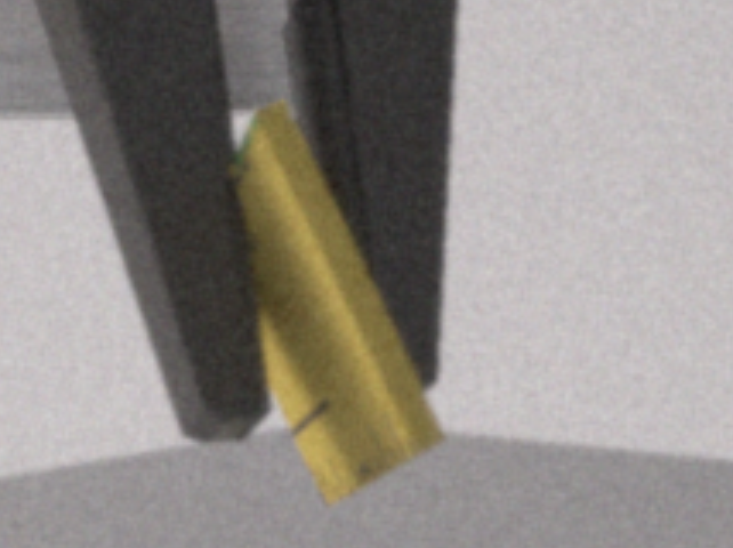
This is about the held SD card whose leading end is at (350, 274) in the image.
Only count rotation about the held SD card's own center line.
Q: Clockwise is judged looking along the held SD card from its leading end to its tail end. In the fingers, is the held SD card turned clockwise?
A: no

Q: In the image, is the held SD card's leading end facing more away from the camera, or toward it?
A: toward
